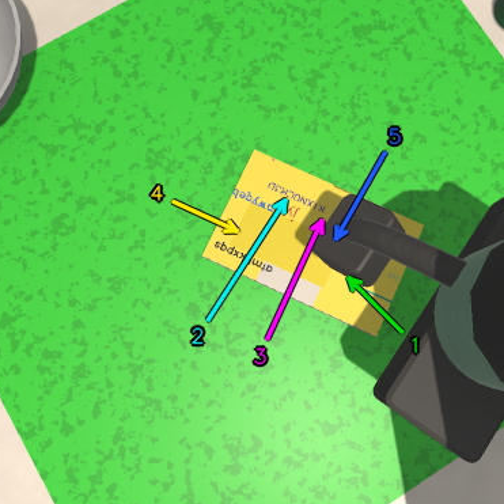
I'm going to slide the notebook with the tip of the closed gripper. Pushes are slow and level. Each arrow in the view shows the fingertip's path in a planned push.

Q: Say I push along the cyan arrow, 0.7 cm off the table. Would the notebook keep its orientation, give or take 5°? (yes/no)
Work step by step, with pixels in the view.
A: The push goes from [208, 319] to [285, 200].
In the view, it goes mostly up.
The center of mass is at [313, 241].
The push's line passes left of the center of mass.
Pushing up, left of the center of mass, turns it clockwise.
Answer: no
